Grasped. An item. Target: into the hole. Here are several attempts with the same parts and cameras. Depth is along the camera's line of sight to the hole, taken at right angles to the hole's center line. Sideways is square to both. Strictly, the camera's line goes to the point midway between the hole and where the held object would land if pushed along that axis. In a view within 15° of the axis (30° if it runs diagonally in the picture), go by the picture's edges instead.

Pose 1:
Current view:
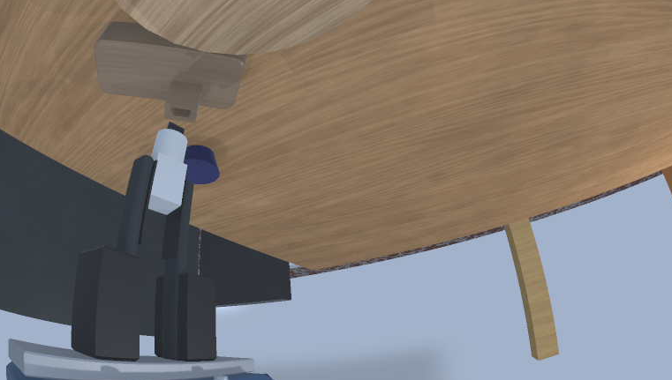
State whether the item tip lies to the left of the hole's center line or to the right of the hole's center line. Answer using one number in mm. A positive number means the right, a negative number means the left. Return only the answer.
-1
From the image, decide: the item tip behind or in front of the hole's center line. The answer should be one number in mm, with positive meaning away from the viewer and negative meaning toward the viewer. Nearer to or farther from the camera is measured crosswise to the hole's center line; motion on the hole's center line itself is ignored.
3
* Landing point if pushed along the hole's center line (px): [177, 116]
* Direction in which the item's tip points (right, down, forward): [-0.08, -0.89, 0.44]

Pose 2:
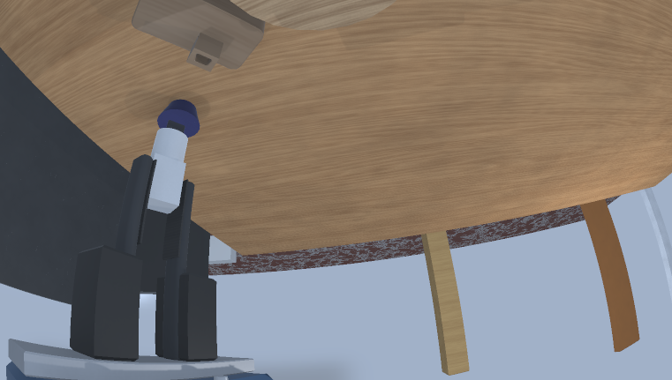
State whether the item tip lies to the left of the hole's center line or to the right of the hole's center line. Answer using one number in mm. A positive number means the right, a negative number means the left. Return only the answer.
-4
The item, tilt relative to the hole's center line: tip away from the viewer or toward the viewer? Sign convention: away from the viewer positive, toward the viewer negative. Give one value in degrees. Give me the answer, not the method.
-4
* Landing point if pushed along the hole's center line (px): [195, 60]
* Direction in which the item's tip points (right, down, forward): [-0.04, -0.92, 0.39]

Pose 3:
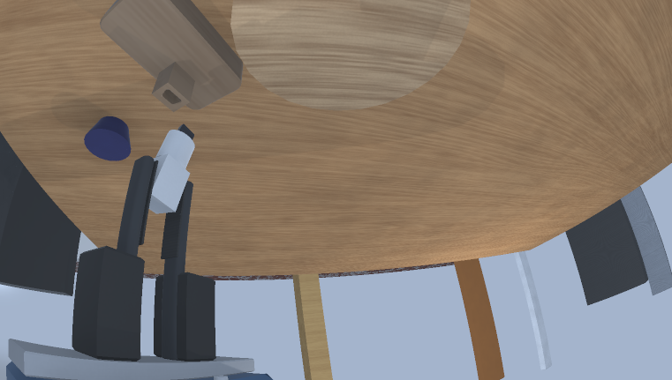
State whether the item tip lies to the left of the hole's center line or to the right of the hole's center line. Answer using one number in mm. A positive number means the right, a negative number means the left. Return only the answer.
11
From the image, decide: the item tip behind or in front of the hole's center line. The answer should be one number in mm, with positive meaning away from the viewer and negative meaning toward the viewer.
7
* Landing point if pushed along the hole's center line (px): [189, 112]
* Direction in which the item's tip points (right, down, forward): [0.10, -0.85, 0.51]

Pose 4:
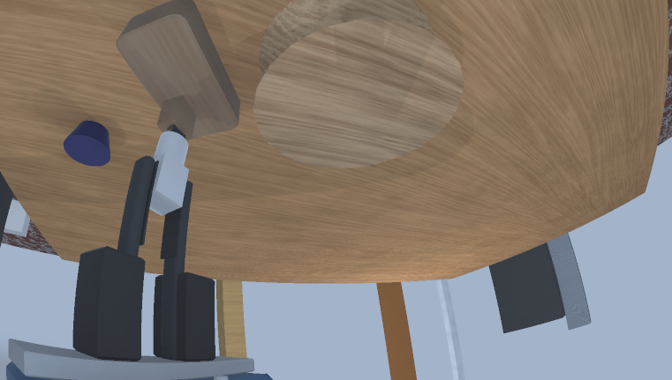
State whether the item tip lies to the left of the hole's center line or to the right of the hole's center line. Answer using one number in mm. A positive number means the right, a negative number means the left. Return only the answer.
1
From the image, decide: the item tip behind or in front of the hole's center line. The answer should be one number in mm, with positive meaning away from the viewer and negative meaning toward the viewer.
-1
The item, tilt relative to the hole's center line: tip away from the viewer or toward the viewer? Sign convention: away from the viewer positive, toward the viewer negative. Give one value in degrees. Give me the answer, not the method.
5
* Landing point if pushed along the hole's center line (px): [177, 131]
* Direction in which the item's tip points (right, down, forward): [-0.11, -0.83, 0.55]

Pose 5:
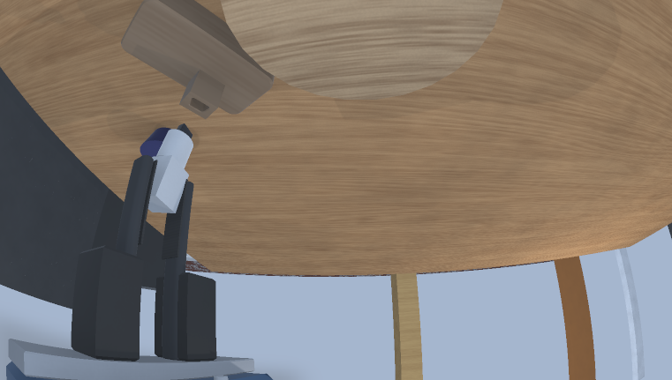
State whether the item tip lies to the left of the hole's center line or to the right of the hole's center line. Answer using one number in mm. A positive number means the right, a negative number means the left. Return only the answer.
-2
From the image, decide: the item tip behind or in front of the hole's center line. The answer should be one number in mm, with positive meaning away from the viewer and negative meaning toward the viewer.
7
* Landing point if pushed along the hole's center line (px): [190, 113]
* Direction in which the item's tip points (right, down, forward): [0.09, -0.86, 0.50]
